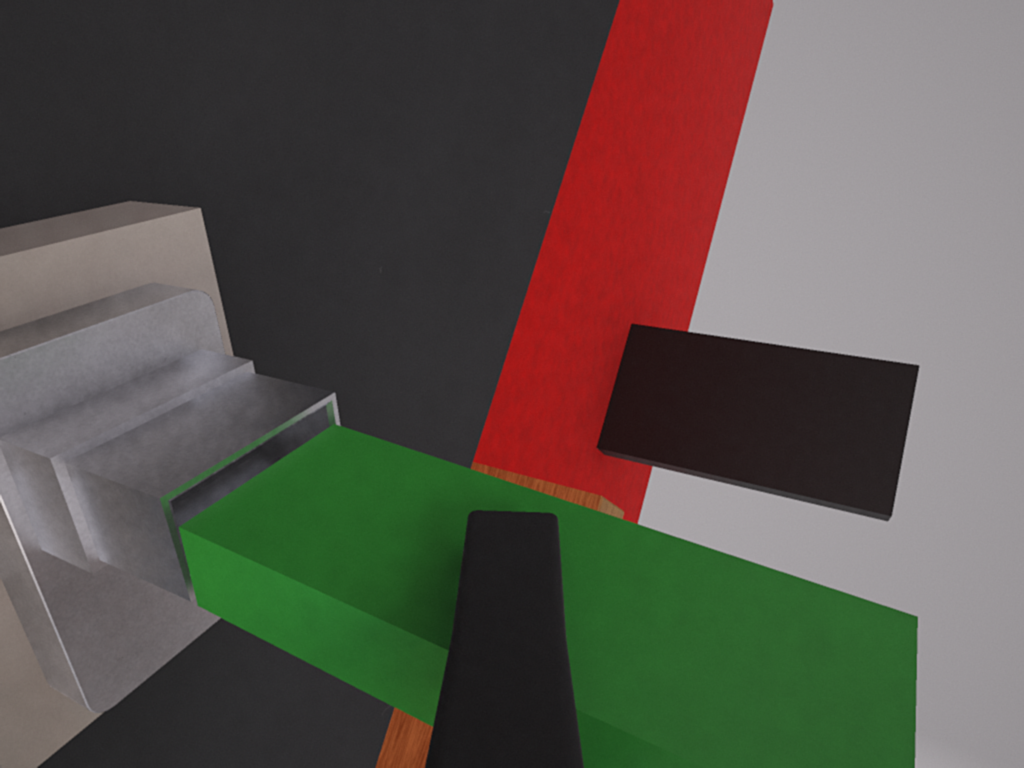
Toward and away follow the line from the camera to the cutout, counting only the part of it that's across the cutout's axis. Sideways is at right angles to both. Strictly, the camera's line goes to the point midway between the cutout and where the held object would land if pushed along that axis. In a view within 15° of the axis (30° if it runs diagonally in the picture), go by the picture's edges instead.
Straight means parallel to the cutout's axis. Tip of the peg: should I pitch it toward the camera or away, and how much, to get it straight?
Away, 3°
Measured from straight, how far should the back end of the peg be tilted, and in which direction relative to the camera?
3°, toward the camera
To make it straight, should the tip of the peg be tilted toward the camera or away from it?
The tip should be tilted 3° away from the camera.
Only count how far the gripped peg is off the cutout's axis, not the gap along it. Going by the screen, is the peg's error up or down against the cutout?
The error is down on the screen.
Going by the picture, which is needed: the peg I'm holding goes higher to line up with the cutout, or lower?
higher
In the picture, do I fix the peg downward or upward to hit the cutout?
Fix it upward in the picture.
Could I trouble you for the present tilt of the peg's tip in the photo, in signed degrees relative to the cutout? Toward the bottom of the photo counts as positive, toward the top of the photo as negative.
-3°
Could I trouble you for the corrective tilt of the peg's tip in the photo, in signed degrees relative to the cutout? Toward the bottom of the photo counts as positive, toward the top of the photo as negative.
+3°
